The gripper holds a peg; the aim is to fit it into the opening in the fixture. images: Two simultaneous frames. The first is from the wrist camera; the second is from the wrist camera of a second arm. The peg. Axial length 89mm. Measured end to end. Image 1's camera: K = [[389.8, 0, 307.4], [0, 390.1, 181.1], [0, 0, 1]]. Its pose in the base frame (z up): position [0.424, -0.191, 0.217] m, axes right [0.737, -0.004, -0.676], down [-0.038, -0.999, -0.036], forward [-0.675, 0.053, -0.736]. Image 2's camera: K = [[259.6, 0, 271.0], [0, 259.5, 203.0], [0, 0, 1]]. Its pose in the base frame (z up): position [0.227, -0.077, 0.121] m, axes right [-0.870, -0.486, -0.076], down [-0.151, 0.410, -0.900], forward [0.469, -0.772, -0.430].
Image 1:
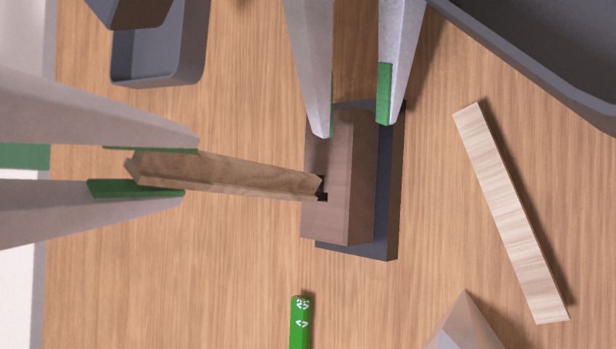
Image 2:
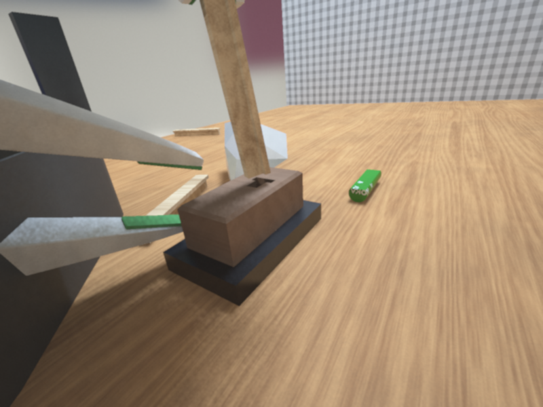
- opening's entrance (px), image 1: (318, 187)
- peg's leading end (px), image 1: (312, 187)
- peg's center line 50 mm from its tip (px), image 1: (235, 174)
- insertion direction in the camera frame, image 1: [0.68, 0.04, 0.74]
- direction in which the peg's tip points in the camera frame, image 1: [0.60, 0.11, 0.79]
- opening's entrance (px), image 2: (258, 182)
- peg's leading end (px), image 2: (256, 174)
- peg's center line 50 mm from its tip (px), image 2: (231, 67)
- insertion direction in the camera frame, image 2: [0.08, 0.90, 0.43]
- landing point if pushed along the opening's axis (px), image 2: (257, 182)
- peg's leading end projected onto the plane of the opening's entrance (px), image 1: (319, 187)
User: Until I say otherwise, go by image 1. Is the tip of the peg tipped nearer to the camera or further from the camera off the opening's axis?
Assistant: further
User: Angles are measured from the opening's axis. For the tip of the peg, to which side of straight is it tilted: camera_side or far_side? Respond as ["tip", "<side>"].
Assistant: ["tip", "far_side"]
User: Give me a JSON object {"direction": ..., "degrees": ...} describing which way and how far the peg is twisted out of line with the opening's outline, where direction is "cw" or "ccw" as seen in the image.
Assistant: {"direction": "cw", "degrees": 29}
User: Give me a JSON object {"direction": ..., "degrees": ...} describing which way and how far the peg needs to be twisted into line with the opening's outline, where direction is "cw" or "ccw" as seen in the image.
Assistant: {"direction": "ccw", "degrees": 29}
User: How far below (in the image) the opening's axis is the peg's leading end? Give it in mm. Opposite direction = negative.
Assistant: 0
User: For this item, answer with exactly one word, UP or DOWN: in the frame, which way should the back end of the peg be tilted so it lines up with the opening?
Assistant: DOWN
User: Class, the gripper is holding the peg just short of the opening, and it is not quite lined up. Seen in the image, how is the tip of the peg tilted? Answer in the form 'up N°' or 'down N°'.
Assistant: down 4°
